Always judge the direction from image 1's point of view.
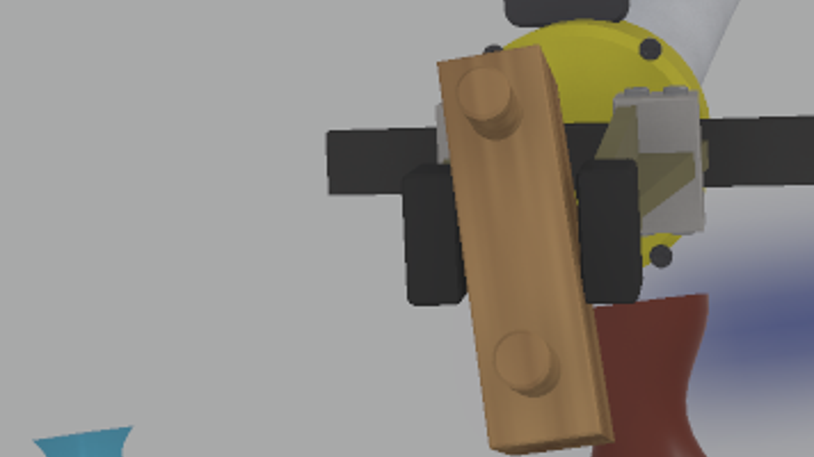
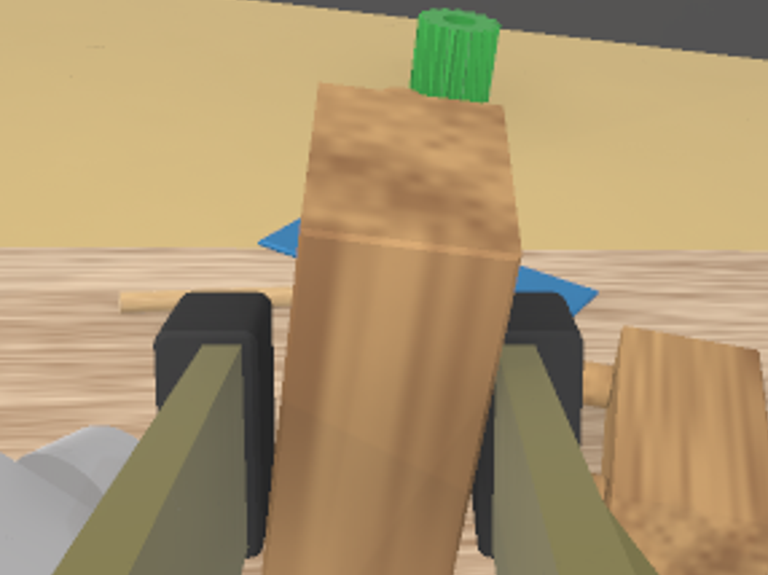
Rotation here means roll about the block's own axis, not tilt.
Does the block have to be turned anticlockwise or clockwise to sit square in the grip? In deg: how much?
clockwise, 8°
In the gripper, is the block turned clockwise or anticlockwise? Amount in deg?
anticlockwise, 8°
